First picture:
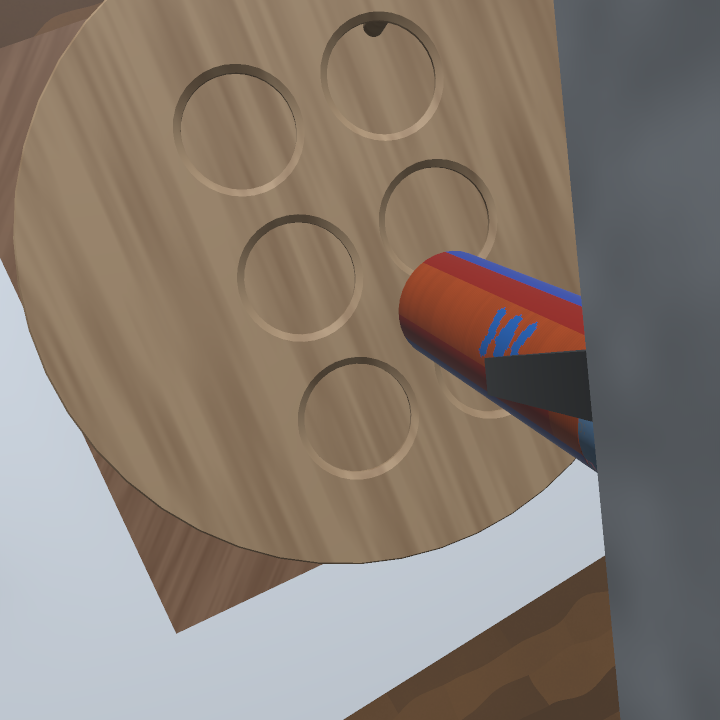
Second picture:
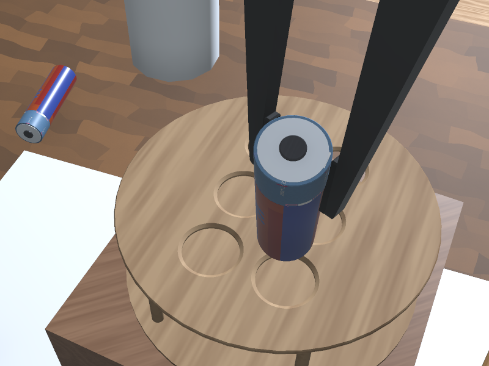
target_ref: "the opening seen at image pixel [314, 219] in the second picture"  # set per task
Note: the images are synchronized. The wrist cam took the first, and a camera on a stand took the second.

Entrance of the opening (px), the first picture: (438, 221)
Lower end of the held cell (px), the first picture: (447, 304)
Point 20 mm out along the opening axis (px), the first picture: (472, 209)
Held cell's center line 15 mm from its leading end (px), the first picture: (487, 325)
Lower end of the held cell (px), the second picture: (285, 233)
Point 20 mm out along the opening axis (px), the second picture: (320, 185)
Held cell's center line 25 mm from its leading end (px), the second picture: (287, 209)
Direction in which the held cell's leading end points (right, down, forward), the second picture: [0.03, 0.39, 0.92]
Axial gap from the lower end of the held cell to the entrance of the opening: 6 mm
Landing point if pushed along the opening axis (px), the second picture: (284, 242)
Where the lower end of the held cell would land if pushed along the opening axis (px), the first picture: (439, 304)

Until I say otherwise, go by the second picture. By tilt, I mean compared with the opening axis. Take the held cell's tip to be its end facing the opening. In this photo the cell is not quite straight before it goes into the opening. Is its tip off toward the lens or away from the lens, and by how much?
Away from the lens, 18°

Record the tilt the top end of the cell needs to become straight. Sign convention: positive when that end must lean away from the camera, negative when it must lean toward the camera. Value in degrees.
18°

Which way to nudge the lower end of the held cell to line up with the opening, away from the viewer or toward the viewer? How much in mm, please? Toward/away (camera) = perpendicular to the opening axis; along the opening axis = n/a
13 mm away

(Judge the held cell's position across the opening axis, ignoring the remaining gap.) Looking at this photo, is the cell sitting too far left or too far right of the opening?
It's sitting too far left.

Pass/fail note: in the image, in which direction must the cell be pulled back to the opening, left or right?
Right
